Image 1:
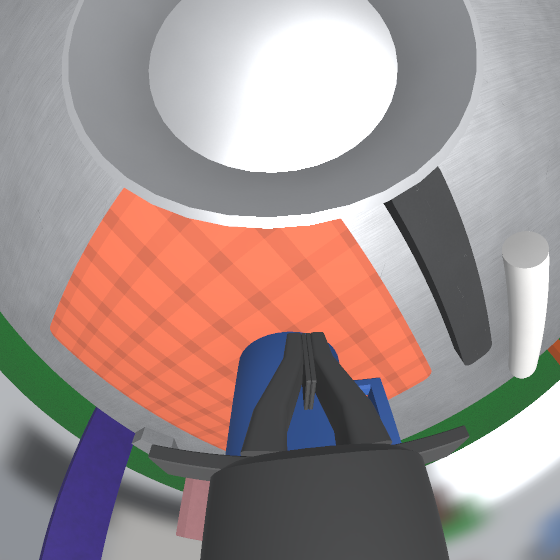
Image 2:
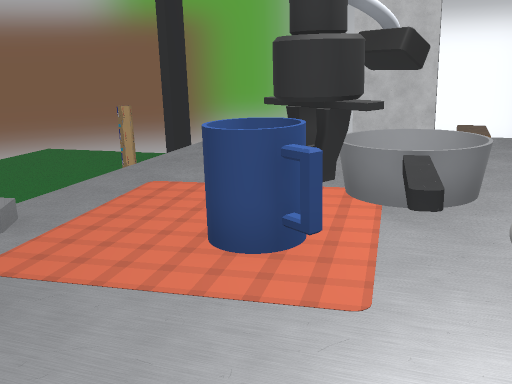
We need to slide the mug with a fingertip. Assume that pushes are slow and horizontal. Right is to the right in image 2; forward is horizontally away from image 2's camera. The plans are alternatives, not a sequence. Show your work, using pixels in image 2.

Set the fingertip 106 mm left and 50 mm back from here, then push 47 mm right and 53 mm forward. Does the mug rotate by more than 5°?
Center of mass: [260, 190]
Path: [180, 199] to [247, 180]
Looking along the push, its line passes 34 mm left of the center of mass.
Pushing on the left turns it clockwise.
Answer: Yes

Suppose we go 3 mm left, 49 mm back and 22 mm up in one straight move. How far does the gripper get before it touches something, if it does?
Path of the gripper's tip: [318, 179] to [322, 164]
Height above the table: 37 mm to 59 mm
After 13 mm, a finger hits the mug at [289, 118].
Answer: About 13 mm
